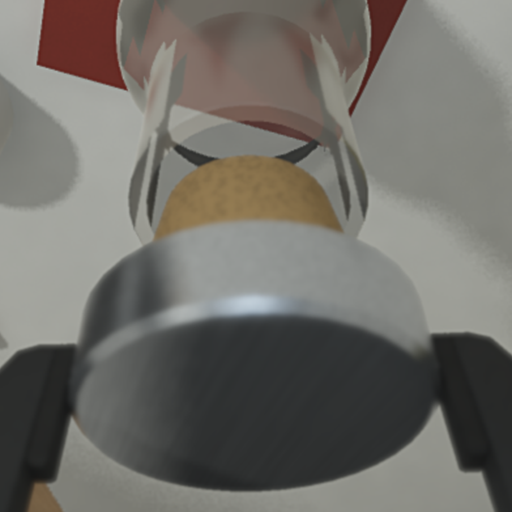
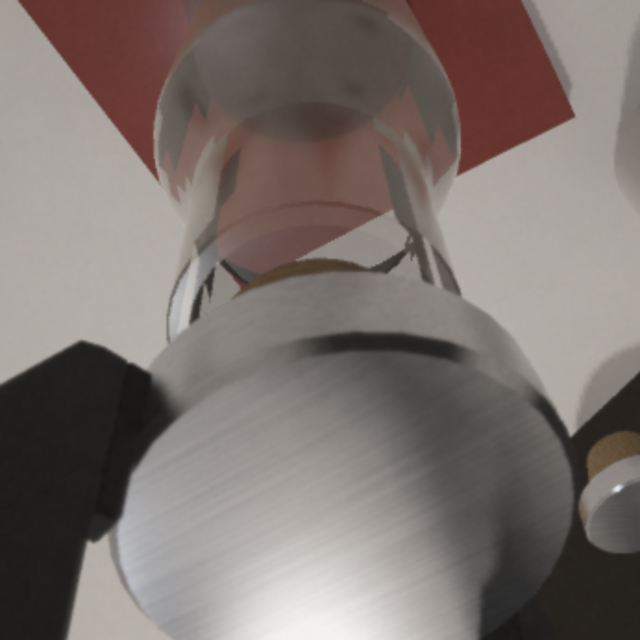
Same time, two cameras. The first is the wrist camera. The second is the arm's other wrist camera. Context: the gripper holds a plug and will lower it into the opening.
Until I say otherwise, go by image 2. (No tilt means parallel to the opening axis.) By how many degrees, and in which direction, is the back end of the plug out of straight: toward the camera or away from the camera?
5°, toward the camera
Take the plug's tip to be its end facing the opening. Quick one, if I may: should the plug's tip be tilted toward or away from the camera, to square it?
Toward
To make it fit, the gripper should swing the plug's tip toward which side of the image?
Right
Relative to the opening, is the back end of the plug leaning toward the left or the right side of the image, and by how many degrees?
Toward the right side, 4 degrees
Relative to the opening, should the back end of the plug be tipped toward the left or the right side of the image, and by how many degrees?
Toward the left side, 4 degrees
